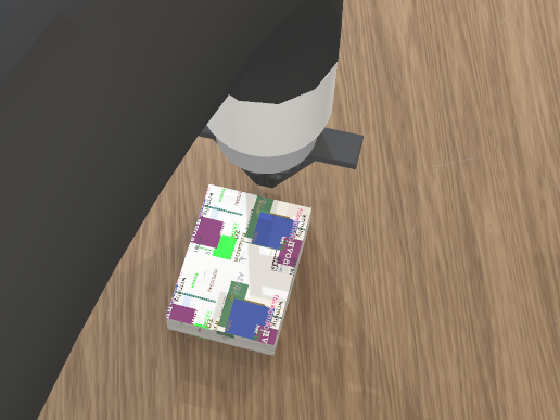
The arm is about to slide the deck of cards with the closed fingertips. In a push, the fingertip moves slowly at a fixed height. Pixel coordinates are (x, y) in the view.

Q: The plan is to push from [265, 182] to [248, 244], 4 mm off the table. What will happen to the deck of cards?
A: It slides along with almost no turn.
